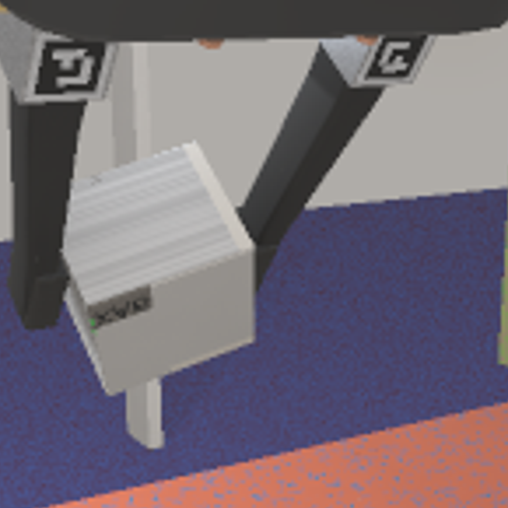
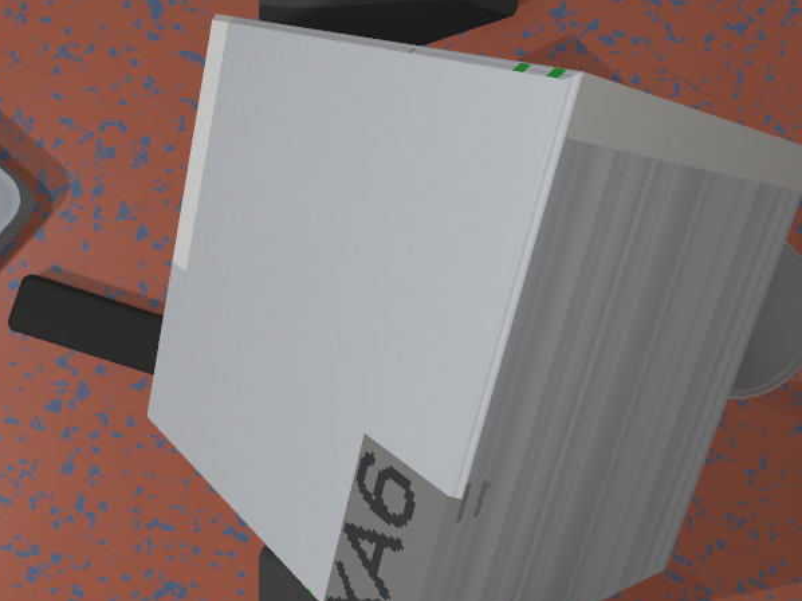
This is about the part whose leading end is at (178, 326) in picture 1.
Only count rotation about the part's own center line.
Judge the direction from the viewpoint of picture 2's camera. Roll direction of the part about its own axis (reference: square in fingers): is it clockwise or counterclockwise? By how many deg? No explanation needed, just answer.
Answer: clockwise, 19°
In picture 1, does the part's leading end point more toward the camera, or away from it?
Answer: toward
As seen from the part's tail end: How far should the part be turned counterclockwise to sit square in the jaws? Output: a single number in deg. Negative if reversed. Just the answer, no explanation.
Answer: 19
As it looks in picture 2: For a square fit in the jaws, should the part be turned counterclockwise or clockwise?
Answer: counterclockwise
